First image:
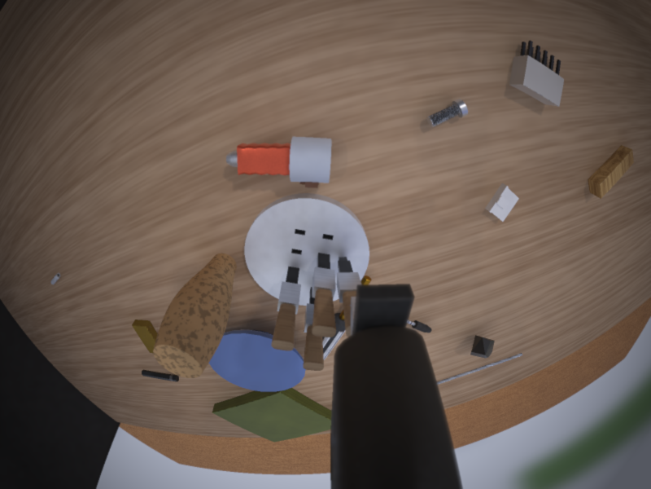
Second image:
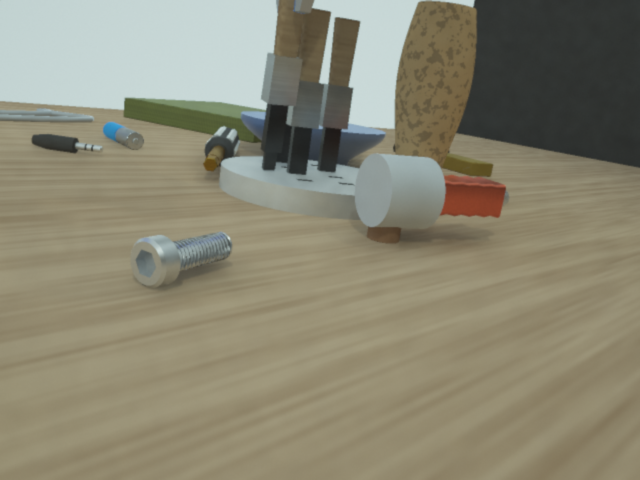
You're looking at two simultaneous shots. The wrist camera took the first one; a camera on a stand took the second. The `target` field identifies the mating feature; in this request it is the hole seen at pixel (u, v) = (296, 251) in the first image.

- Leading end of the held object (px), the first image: (342, 258)
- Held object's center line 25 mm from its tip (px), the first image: (346, 274)
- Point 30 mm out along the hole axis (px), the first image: (292, 276)
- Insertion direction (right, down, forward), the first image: [-0.01, -0.49, 0.87]
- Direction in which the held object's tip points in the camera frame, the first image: [-0.04, -0.37, 0.93]
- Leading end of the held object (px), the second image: (268, 169)
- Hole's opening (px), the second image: (335, 177)
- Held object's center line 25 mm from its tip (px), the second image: (276, 116)
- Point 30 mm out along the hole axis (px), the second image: (344, 114)
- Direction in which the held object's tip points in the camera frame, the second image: [-0.18, 0.91, 0.37]
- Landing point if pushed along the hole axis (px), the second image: (268, 171)
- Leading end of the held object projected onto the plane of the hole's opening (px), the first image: (342, 257)
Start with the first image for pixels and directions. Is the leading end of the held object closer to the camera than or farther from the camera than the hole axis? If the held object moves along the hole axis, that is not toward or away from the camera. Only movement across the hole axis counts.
Farther
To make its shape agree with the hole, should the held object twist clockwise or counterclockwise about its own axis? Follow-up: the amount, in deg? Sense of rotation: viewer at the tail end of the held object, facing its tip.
Can't tell exactly from this view: probably between 29.0° clockwise and 5.0° counterclockwise. I'd look again from closer, or from another side.
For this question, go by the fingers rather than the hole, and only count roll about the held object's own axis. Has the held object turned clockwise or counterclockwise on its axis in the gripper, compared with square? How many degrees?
Unclear from this view: probably between 24.0° clockwise and 10.0° counterclockwise. A closer look or another angle would help.
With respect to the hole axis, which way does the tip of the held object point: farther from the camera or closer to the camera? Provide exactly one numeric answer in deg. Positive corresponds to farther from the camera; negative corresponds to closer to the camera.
7.7
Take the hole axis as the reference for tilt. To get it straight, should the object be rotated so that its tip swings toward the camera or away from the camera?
Toward the camera
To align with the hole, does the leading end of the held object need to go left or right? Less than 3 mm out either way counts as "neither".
Left
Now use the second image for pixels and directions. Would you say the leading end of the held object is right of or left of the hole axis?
Left
